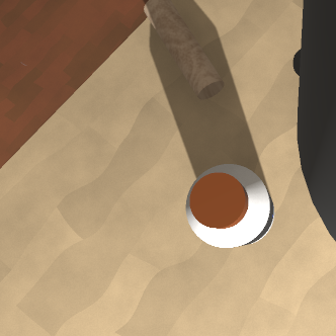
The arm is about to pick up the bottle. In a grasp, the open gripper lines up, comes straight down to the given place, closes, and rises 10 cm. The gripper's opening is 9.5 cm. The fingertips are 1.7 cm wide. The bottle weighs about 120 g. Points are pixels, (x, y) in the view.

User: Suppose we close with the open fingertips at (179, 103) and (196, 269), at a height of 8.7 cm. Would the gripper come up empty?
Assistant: Yes
